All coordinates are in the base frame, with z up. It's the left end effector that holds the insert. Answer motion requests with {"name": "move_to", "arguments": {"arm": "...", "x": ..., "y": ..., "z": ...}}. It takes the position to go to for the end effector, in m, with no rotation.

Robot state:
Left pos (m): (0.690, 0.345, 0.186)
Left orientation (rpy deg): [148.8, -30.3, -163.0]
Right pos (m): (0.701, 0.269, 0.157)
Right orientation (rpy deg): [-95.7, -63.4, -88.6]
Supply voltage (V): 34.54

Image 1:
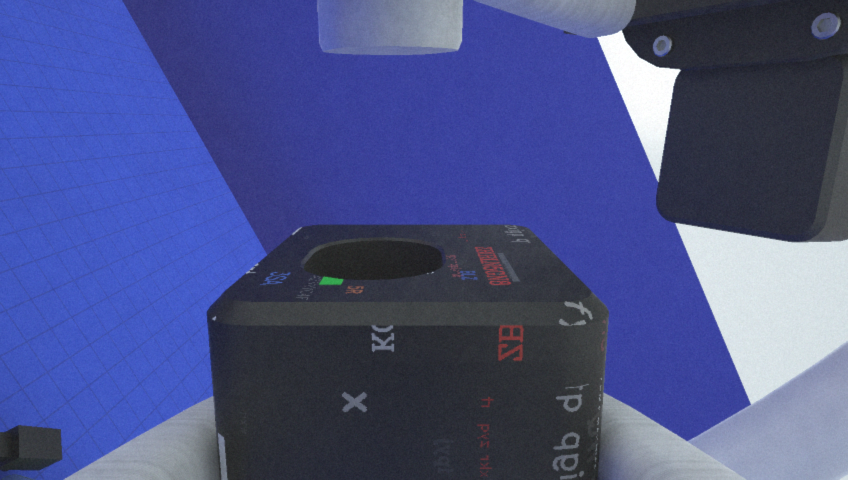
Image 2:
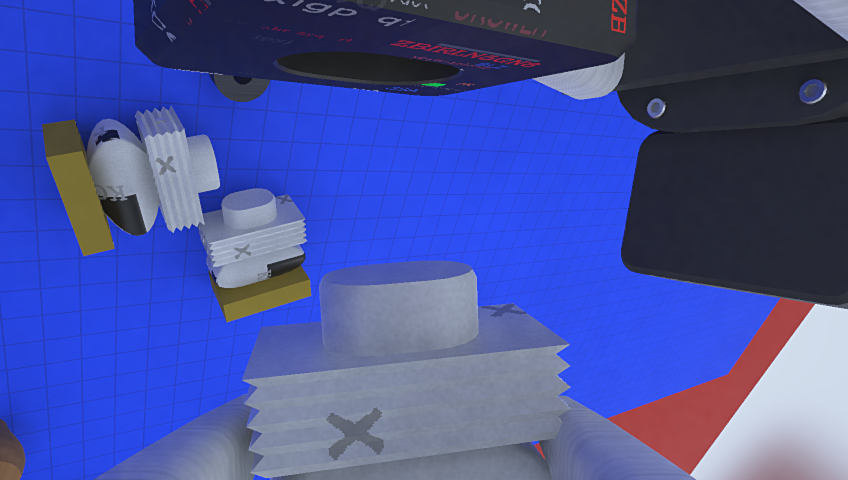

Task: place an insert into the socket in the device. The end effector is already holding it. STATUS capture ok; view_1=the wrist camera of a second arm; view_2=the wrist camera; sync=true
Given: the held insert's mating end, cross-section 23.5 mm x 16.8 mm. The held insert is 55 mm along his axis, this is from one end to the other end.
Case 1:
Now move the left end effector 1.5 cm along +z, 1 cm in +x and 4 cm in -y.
{"name": "move_to", "arguments": {"arm": "left", "x": 0.700, "y": 0.305, "z": 0.201}}
